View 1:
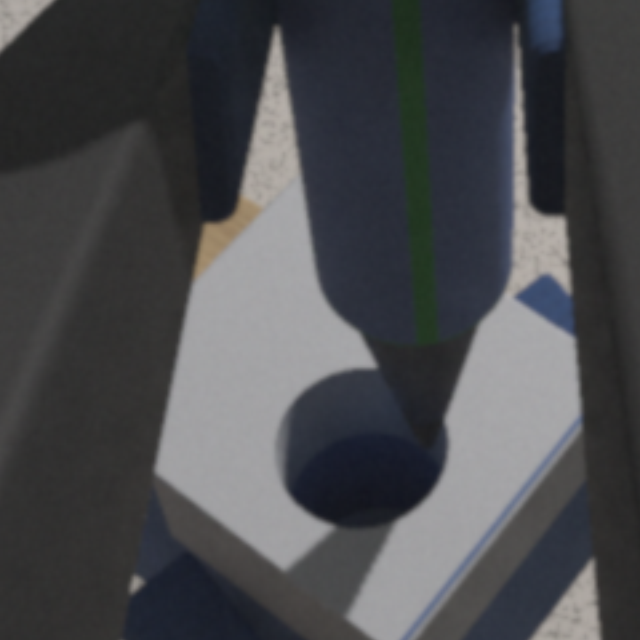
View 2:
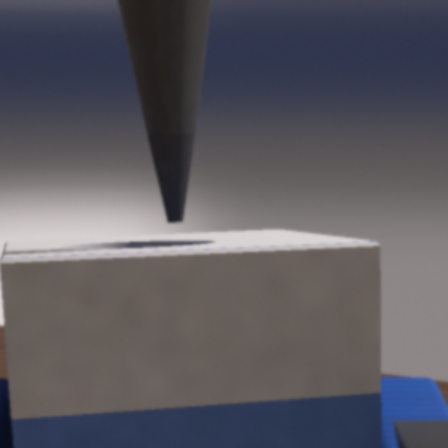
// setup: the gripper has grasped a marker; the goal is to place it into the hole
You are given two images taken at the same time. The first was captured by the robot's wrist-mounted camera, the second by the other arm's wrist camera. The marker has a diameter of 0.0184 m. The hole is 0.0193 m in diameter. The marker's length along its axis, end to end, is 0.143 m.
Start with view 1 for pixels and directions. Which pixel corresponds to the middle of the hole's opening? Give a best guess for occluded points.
[361, 446]

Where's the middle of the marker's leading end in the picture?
[427, 441]

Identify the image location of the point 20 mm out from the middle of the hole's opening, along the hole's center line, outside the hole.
[350, 362]

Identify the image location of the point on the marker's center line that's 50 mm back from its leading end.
[410, 197]

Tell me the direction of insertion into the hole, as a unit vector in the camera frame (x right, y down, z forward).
[-0.01, 0.59, 0.80]

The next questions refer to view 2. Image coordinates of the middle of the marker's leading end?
[175, 222]

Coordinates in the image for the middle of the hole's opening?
[137, 244]

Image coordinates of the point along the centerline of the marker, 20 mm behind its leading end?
[166, 42]

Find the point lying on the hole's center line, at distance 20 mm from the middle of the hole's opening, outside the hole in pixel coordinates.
[128, 73]

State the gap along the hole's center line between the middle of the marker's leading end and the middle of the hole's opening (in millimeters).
2.6 mm

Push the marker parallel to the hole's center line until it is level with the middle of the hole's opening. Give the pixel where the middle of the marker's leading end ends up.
[176, 245]

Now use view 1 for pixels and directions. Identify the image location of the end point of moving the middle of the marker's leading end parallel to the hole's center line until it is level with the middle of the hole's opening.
[428, 451]

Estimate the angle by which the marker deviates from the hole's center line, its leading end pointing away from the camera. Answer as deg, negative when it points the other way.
0

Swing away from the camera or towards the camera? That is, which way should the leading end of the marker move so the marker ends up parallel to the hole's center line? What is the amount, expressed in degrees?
0°

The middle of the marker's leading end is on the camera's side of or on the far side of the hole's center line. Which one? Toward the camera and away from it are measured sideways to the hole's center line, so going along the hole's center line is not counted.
Camera's side

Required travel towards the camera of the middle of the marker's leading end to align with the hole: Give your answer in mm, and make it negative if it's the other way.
-1.6
